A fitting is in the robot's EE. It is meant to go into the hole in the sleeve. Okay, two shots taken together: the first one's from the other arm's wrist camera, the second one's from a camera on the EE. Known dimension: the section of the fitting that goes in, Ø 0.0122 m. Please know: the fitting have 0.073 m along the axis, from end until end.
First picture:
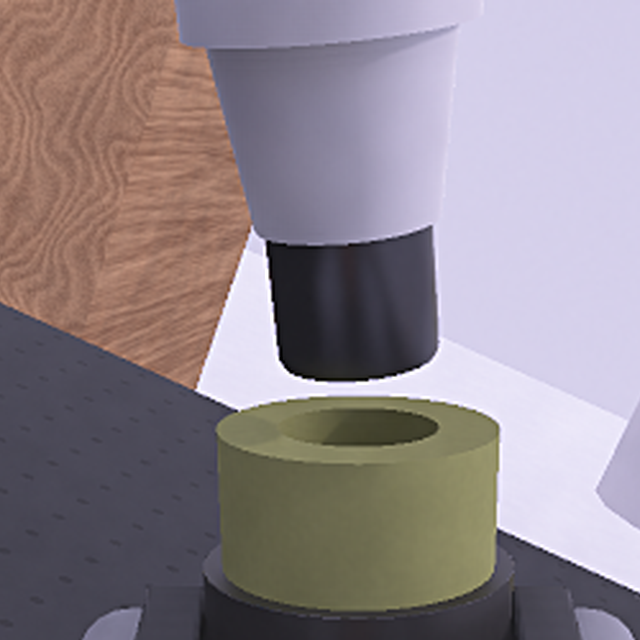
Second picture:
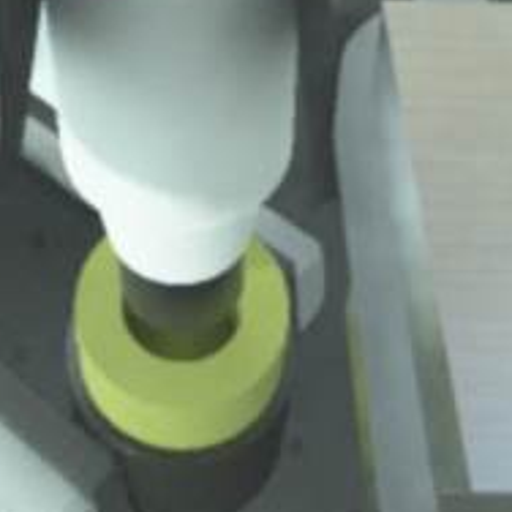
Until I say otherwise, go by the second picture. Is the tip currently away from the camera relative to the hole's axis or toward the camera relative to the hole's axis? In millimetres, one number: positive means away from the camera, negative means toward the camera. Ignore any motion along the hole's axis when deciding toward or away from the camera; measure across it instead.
-0.1

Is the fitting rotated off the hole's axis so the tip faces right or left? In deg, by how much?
2° right

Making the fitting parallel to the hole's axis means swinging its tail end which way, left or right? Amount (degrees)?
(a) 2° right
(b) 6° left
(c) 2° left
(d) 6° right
a

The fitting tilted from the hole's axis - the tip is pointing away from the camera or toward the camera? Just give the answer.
Toward

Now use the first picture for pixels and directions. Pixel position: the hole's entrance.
(358, 426)

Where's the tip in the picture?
(359, 356)

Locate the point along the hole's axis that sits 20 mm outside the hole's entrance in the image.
(358, 148)

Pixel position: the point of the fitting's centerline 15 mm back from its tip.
(341, 147)

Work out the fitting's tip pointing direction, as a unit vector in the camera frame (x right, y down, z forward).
[0.08, 0.85, 0.51]

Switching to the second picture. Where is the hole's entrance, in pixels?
(181, 303)

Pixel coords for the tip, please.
(182, 281)

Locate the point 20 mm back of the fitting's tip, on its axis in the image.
(177, 156)

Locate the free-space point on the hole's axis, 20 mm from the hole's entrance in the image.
(184, 209)

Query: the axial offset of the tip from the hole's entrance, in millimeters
5.3

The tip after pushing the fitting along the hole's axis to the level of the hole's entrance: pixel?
(181, 304)

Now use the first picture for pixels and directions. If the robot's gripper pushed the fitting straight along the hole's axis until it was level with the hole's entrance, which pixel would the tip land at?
(359, 426)

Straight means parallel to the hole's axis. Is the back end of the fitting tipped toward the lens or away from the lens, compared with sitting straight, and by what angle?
Toward the lens, 7°

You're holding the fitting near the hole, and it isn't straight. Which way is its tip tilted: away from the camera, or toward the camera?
away
